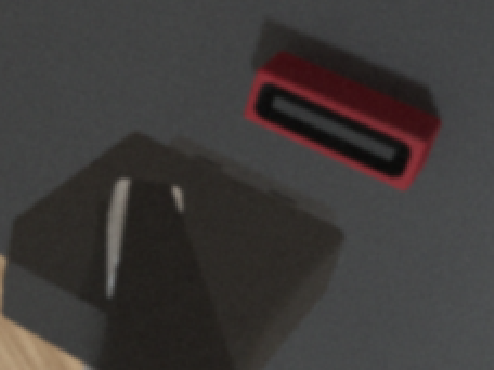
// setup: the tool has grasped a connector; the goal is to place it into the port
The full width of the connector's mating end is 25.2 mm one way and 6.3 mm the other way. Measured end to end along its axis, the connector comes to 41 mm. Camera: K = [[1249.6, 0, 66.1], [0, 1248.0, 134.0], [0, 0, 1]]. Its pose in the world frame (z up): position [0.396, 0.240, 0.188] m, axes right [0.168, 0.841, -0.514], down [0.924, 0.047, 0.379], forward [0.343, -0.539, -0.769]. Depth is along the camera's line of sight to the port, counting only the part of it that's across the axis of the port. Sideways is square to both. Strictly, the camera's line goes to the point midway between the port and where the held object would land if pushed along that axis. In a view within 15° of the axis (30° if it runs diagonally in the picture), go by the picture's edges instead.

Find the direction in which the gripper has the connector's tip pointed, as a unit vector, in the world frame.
[0.01, 0.03, -1.00]
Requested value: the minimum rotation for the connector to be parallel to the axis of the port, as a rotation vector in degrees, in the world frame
[-2, 0, 0]
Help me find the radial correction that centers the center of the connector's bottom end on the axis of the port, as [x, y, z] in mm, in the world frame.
[3.9, -0.3, 0.0]
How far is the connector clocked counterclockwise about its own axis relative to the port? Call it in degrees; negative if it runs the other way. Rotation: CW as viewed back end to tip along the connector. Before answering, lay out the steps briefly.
Across its tip, its midline runs from (170, 150) to (334, 229)
Matched to the port, that would run from (170, 148) to (334, 231)
So it's rolled about 1° counterclockwise
=> +1
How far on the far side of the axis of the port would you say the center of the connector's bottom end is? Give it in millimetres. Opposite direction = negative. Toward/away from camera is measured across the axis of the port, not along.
-3.0
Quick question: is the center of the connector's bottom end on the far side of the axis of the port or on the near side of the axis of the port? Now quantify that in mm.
3.0 mm to the near side
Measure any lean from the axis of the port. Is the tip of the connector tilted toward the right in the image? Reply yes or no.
yes
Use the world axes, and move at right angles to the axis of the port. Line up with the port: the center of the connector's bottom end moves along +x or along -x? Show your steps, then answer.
Move right ≈ 2.5 mm, along [0.70, 0.71, 0.00]
Move to the far side ≈ 3.0 mm, along [0.71, -0.70, 0.00]
x: 2.5 × 0.7 + 3.0 × 0.71 = 3.9 mm
=> +x
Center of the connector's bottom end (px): (250, 188)
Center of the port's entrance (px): (330, 129)
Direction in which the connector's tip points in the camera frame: [0.54, -0.37, 0.75]
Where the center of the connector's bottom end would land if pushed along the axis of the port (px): (330, 106)
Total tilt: 2 degrees
